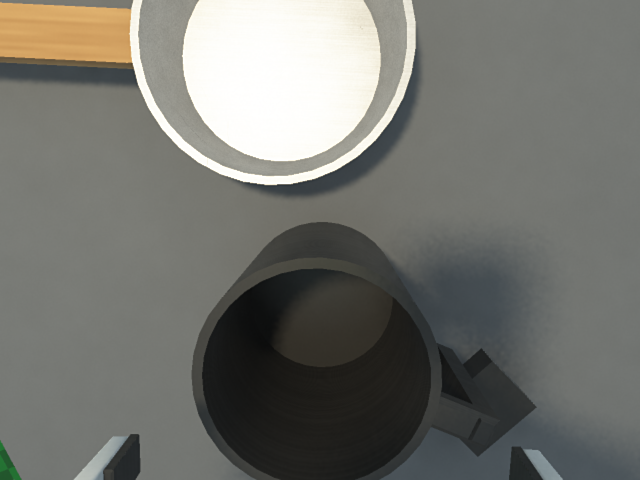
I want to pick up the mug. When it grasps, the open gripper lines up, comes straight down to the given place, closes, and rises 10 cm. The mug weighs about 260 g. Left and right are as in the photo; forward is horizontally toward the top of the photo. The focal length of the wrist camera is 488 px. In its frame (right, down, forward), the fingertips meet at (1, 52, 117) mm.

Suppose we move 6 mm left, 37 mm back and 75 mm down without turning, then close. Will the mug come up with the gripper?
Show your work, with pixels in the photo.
Open fingertips: (202, 429) and (421, 436)
Their height above the table: 73 mm
Way in: clear.
The fingers overlap it by 31 mm from their tips.
They meet a corner or a slope.
That's too steep for friction to hold.
Answer: No.

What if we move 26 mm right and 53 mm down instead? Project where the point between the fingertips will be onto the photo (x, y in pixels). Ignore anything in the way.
(402, 369)

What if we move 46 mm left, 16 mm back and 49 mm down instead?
(193, 414)
